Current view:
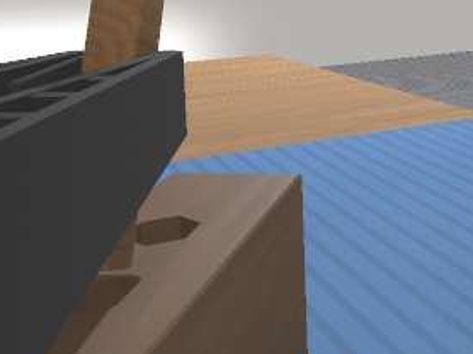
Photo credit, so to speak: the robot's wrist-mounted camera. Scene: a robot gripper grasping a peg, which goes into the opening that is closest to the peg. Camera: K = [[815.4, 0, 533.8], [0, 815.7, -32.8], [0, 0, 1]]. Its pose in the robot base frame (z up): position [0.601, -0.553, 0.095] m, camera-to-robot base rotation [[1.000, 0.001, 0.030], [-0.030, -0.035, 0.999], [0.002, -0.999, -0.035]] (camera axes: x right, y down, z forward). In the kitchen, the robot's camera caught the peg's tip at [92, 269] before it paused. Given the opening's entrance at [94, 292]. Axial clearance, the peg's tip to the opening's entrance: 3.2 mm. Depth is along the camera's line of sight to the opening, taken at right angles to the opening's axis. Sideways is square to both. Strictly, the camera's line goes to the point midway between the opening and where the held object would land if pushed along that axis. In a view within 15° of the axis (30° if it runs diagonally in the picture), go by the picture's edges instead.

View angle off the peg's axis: 87 degrees
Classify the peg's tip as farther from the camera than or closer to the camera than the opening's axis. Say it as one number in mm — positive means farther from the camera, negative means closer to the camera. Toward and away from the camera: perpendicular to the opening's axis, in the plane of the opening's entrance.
0.5
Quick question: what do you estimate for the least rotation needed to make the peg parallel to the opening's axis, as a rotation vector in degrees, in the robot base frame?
[23, 0, 0]
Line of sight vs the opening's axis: 65 degrees
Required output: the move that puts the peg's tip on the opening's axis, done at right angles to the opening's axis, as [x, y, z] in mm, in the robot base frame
[0.3, -0.4, 0.0]
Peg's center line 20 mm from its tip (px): [111, 130]
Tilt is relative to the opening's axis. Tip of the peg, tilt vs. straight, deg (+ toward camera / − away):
21°
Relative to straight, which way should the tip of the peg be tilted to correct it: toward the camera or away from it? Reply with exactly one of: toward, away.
away
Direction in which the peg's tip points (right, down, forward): [0.01, 0.96, -0.29]
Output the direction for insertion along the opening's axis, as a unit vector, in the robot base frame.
[0.00, 0.08, -1.00]
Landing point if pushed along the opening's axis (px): [93, 290]
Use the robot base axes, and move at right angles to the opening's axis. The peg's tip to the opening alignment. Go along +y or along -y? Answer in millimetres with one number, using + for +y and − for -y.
-0.4
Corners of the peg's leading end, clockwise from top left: [47, 272], [79, 268], [134, 267], [106, 271]
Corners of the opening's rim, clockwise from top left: [41, 308], [80, 276], [142, 276], [108, 309]
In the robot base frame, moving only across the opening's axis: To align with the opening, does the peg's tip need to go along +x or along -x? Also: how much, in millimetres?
0.3 mm +x
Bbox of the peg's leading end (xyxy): [47, 267, 134, 272]
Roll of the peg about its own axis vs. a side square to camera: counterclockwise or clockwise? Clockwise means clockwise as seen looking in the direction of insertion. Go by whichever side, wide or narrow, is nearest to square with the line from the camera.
Clockwise
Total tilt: 23 degrees
